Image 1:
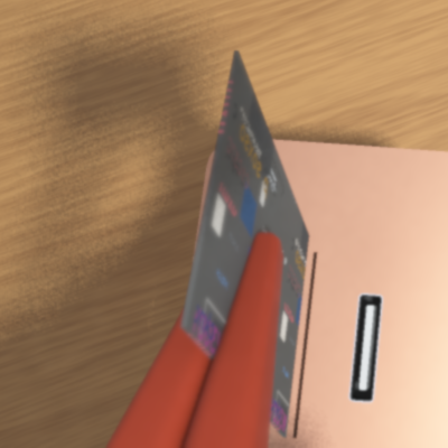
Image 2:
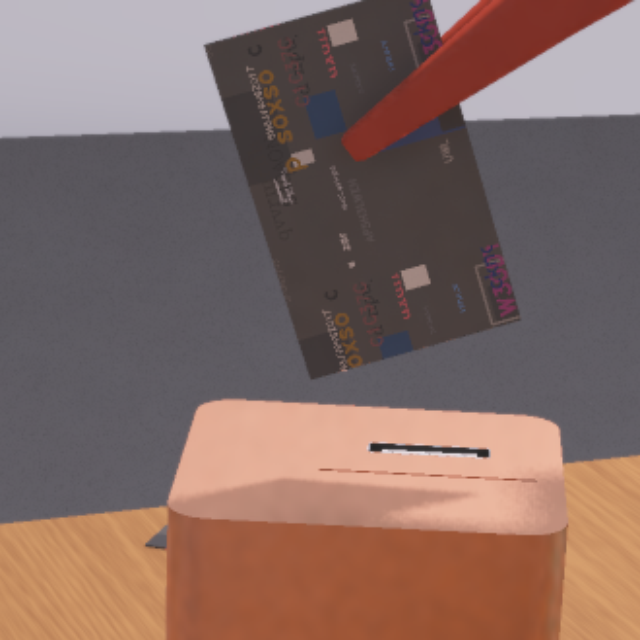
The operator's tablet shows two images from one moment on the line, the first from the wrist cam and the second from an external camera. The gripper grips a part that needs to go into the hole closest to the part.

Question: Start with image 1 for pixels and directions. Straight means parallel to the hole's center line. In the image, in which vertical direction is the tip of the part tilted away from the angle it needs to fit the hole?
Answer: Down
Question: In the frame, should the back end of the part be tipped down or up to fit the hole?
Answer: down
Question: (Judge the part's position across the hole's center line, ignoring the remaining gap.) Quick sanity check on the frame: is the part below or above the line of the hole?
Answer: Above
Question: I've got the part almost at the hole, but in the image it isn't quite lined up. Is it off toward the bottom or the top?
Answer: top
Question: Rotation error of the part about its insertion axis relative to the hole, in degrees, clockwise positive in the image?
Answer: -4
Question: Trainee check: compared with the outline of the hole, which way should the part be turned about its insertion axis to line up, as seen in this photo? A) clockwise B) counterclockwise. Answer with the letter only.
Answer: A
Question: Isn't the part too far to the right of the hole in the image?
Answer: Yes
